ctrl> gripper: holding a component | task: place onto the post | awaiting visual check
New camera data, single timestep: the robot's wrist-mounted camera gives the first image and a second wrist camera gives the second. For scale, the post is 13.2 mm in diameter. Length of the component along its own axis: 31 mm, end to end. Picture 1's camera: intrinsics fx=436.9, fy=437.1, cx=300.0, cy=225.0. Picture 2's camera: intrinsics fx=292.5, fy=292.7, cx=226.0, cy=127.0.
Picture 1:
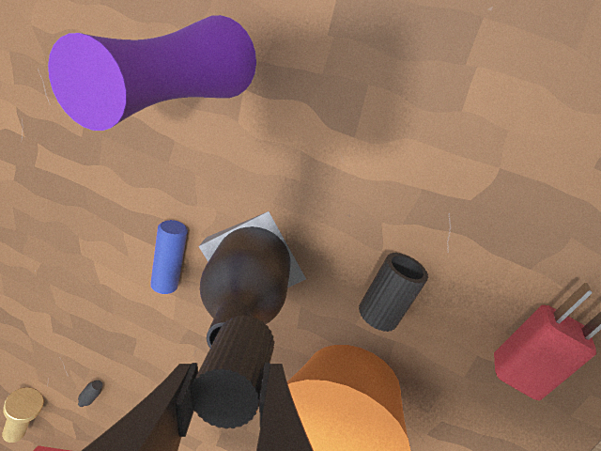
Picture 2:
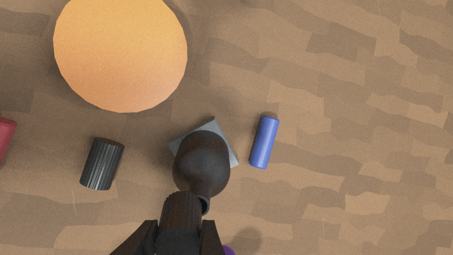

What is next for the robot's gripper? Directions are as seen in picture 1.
Swing the component's back end 3° right, pivoting on its leading end. Shift the component 7.2 mm left and 2.4 mm away from the camera. Then guide it straight on.
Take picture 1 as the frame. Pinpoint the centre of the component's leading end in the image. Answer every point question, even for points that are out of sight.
[246, 341]
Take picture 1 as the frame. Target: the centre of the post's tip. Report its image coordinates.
[224, 339]
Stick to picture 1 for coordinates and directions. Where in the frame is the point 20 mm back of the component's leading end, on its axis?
[232, 376]
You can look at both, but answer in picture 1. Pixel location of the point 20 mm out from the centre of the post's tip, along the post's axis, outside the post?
[212, 374]
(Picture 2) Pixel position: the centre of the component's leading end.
[182, 207]
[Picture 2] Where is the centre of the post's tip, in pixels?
[197, 206]
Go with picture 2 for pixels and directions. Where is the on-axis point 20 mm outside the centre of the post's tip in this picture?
[194, 230]
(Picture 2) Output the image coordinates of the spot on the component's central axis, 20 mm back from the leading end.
[179, 231]
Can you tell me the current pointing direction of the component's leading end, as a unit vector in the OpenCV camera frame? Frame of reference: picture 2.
[-0.08, -0.29, 0.95]
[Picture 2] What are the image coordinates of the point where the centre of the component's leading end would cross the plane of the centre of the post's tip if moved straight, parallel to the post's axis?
[182, 206]
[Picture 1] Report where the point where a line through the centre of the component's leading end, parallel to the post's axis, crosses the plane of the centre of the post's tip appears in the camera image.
[246, 340]
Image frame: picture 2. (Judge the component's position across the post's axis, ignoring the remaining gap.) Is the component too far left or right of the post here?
left
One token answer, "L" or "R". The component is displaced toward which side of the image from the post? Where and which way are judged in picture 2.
L
